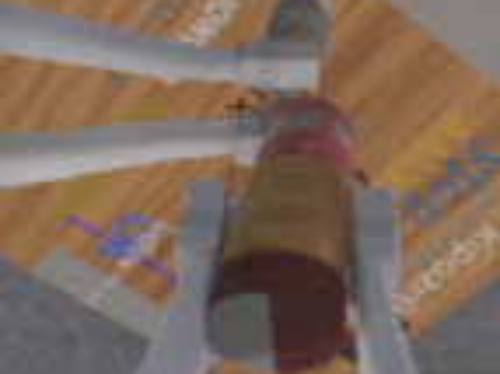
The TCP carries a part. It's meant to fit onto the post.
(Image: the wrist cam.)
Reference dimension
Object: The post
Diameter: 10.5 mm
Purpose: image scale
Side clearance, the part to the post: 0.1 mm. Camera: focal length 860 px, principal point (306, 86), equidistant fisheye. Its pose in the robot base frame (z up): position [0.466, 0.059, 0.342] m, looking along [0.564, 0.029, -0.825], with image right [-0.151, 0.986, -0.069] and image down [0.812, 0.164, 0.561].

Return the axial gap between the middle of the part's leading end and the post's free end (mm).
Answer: 7 mm
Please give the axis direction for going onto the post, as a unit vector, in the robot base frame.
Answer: [0.28, 0.00, -0.96]
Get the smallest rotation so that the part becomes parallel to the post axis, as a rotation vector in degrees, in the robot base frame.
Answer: [-3, -9, -1]
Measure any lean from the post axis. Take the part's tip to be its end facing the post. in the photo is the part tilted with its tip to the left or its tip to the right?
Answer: right
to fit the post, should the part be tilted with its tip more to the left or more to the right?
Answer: left
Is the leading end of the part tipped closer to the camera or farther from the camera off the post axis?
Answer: Closer
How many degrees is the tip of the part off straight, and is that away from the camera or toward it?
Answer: 9°, toward the camera
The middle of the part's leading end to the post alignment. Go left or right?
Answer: Left
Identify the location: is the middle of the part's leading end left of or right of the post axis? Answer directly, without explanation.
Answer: Right
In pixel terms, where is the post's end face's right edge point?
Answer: (313, 124)
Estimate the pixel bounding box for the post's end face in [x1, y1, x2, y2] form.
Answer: [261, 98, 313, 146]
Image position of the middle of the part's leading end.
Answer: (312, 132)
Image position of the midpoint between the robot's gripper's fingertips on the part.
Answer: (290, 219)
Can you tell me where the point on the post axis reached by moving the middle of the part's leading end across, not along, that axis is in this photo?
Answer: (285, 135)
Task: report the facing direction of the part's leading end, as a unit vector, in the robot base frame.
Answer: [0.13, 0.06, -0.99]
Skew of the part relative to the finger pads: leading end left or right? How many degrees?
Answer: Right, 4 degrees
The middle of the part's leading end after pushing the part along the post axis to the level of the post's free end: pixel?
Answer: (312, 120)
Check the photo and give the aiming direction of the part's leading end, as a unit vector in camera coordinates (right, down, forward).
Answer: [0.11, -0.44, 0.89]
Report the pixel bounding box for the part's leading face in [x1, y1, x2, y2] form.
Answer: [271, 95, 353, 167]
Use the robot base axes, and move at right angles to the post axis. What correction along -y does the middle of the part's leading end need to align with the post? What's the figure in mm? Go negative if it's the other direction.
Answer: 5
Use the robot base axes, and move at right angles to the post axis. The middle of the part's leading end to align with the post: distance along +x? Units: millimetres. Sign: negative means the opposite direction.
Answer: 1
